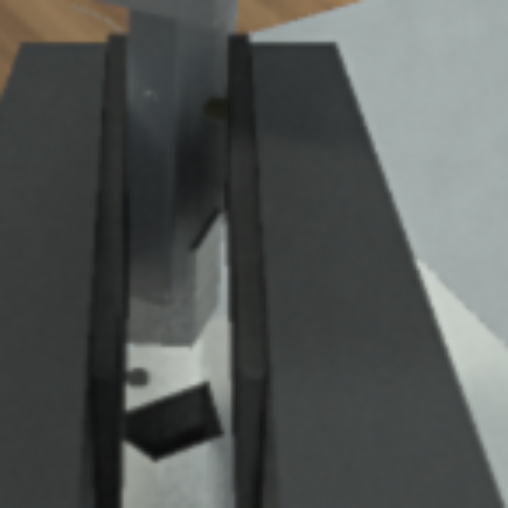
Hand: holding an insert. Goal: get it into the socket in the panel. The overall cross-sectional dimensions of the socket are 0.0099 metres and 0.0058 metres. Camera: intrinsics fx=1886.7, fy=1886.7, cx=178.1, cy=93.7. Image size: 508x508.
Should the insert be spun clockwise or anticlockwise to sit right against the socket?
clockwise

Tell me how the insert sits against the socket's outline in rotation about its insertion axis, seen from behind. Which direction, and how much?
Counterclockwise, 39 degrees

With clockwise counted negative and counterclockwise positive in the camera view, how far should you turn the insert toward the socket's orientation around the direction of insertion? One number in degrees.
-39°

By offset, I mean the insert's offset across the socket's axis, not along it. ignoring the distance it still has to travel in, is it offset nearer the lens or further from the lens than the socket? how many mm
further from the lens, 2 mm

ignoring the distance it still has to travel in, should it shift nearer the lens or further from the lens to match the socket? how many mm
nearer the lens, 2 mm

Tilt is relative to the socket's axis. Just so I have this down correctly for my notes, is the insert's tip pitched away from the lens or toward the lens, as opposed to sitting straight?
Toward

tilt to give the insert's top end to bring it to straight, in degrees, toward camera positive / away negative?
+2°

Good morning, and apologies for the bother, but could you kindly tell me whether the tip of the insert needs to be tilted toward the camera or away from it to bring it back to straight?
Away
